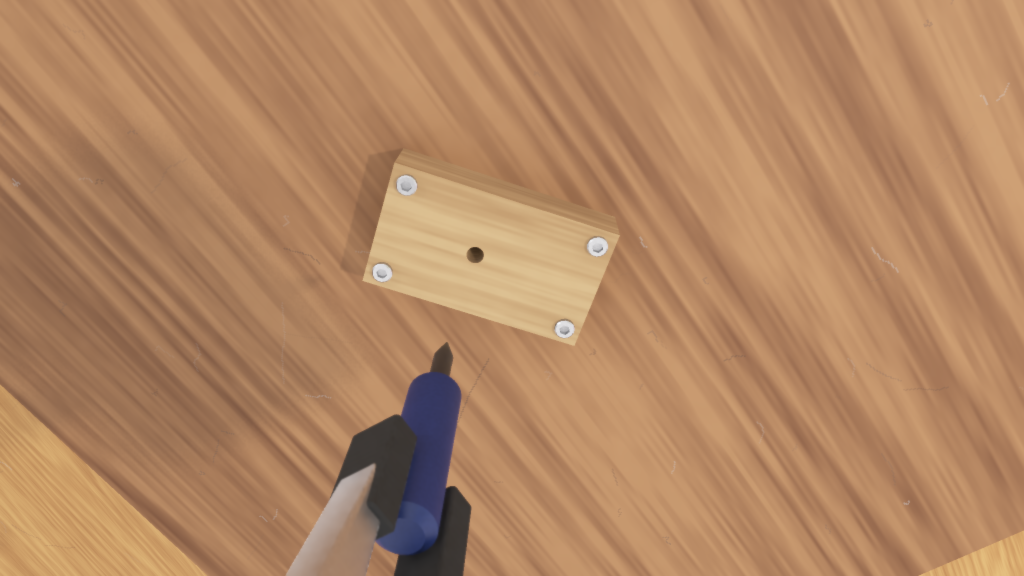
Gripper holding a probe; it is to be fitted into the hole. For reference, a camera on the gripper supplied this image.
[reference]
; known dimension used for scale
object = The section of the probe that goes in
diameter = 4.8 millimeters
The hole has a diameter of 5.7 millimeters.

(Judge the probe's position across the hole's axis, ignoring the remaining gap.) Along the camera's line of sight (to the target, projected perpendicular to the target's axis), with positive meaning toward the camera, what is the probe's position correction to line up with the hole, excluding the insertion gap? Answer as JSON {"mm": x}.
{"mm": 1}
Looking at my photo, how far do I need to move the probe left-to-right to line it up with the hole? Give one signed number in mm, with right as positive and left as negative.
+2 mm
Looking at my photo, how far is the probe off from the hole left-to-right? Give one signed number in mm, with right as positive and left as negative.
-2 mm
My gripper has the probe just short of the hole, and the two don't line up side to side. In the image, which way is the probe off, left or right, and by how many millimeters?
Left, 2 mm
